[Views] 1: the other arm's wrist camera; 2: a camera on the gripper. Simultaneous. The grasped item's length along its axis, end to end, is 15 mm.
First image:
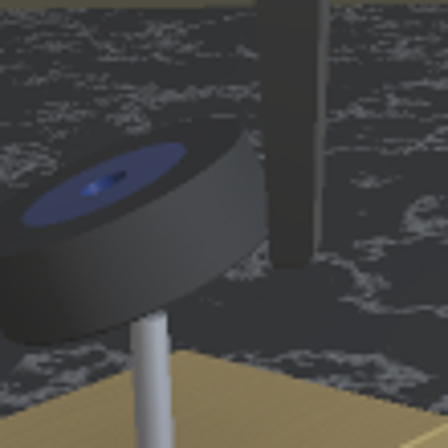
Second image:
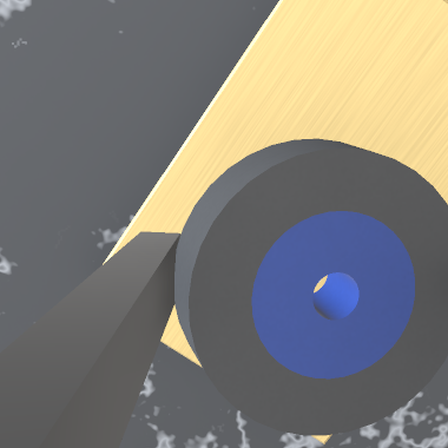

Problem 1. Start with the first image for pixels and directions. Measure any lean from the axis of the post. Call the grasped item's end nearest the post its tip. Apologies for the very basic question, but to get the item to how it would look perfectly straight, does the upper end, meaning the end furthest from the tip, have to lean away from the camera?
Yes
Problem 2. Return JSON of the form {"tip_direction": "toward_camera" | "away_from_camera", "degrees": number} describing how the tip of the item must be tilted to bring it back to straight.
{"tip_direction": "toward_camera", "degrees": 1.7}
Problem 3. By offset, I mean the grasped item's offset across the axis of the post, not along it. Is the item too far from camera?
No
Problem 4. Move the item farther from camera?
Yes
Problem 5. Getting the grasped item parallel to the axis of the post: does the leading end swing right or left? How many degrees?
20.2 degrees left
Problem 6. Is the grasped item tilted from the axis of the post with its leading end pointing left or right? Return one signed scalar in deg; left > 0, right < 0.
-20.2
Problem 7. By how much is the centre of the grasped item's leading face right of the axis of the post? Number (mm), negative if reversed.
-0.6
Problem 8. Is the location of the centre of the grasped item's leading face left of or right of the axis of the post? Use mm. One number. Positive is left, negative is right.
+0.6
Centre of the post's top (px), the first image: (148, 315)
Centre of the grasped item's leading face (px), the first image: (142, 270)
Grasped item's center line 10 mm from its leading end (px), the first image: (116, 212)
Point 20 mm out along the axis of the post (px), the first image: (141, 190)
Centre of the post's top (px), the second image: (307, 271)
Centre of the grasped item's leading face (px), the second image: (306, 273)
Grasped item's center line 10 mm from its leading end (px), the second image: (325, 288)
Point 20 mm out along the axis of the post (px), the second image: (304, 314)
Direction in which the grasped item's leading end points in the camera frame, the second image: [-0.32, -0.20, 0.93]
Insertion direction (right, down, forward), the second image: [0.01, -0.30, 0.95]
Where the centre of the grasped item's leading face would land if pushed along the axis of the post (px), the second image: (308, 258)
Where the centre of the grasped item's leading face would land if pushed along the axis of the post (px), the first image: (144, 320)
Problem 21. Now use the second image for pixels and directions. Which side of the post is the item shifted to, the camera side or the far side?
The camera side, 2.7 mm.
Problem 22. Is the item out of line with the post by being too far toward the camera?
Yes
